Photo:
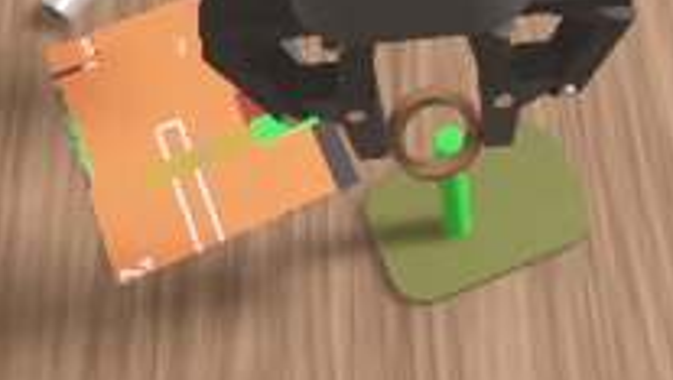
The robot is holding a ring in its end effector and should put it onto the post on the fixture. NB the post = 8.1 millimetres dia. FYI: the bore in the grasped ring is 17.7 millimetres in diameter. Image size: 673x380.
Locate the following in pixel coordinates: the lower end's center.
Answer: (436, 137)
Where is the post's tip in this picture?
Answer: (447, 139)
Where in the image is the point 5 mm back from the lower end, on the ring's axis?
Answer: (433, 131)
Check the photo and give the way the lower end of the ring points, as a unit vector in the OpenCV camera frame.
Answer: [0.14, 0.38, 0.91]
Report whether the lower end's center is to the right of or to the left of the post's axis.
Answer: left
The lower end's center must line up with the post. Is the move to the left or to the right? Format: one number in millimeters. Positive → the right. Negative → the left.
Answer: 3
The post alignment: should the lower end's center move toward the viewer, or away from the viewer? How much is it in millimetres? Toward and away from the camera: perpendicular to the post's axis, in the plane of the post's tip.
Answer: 7 mm away
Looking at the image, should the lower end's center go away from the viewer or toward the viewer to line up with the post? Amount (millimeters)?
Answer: 7 mm away
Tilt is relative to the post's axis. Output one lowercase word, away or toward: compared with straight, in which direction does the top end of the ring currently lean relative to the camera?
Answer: toward
